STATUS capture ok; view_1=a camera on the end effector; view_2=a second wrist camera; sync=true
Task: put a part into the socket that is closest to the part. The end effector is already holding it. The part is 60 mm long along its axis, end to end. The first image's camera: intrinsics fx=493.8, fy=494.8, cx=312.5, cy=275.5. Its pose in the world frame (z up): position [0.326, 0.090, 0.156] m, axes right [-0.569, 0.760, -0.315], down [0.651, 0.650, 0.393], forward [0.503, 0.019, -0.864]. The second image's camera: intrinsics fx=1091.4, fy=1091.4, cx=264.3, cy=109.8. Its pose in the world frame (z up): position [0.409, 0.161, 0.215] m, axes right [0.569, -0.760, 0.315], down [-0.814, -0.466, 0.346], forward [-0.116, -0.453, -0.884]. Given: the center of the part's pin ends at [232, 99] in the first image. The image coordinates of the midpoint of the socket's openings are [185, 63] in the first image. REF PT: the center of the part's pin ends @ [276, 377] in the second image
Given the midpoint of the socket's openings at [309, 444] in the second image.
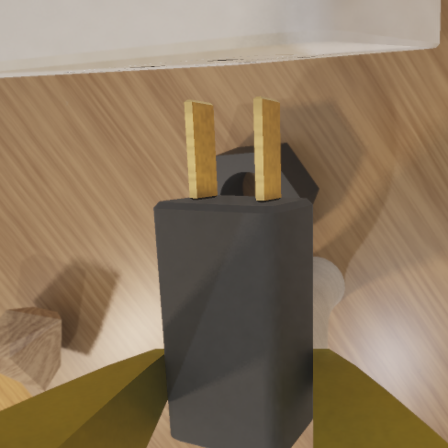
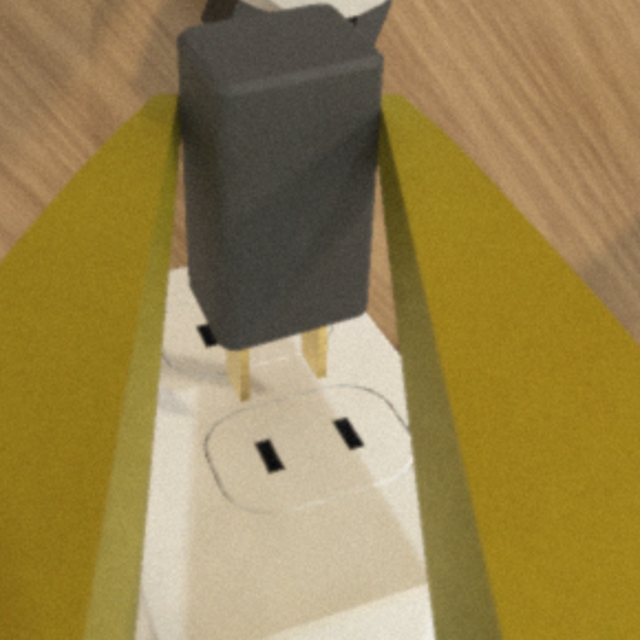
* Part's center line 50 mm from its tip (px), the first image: [242, 382]
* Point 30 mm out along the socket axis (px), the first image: [216, 260]
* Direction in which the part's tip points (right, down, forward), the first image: [0.00, -0.97, -0.24]
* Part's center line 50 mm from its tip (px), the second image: [278, 105]
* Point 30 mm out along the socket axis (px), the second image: [296, 272]
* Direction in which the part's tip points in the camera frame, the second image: [0.00, 0.85, 0.53]
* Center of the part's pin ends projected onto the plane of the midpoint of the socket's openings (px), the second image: [278, 407]
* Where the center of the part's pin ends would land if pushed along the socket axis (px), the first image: [227, 61]
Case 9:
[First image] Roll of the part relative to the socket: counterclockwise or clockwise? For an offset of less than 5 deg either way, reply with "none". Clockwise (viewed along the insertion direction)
none
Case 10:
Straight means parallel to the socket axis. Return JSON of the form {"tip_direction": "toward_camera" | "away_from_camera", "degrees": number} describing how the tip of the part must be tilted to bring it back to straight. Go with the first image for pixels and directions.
{"tip_direction": "toward_camera", "degrees": 8}
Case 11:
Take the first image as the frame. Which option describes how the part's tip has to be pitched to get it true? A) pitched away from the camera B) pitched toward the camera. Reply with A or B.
B
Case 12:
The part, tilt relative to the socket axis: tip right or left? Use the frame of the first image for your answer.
Right
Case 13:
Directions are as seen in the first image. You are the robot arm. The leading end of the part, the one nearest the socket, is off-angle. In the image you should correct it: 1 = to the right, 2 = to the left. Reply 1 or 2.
2
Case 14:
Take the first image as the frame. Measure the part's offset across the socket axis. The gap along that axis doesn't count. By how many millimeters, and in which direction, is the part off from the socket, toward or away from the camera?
8.2 mm away from the camera
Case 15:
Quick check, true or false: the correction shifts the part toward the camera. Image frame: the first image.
True
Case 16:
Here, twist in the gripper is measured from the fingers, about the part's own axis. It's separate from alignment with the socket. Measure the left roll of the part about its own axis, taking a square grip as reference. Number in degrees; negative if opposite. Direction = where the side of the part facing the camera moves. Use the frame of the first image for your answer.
+22
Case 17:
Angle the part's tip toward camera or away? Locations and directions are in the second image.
toward
